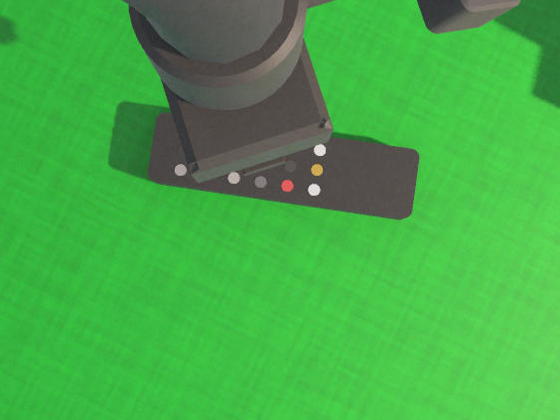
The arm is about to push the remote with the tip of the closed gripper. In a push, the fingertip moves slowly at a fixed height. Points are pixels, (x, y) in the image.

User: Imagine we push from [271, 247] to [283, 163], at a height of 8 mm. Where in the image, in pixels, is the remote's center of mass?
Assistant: [283, 166]

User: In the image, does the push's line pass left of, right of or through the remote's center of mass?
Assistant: Through it

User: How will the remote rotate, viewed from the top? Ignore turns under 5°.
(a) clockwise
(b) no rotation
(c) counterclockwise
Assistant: b
